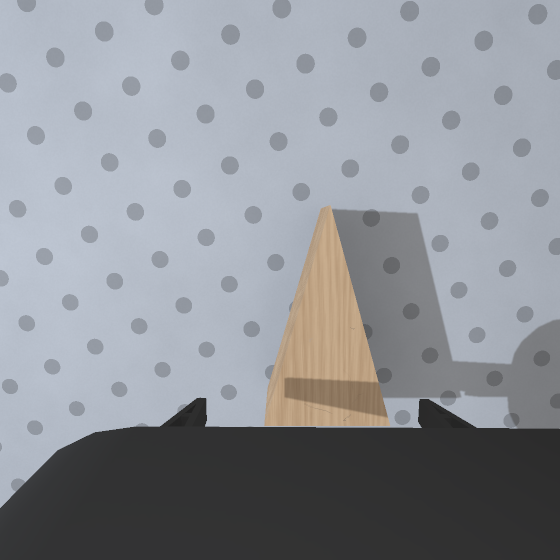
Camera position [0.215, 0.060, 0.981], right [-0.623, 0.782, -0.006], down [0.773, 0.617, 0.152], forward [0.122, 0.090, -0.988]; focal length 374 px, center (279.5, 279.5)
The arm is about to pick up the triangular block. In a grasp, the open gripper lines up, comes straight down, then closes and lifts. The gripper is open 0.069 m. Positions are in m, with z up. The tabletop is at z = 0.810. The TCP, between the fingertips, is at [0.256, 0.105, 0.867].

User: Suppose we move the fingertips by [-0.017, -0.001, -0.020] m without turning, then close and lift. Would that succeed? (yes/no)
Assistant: no

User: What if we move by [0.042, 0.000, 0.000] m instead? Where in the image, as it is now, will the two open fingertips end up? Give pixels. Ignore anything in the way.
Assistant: [131, 500] and [335, 501]
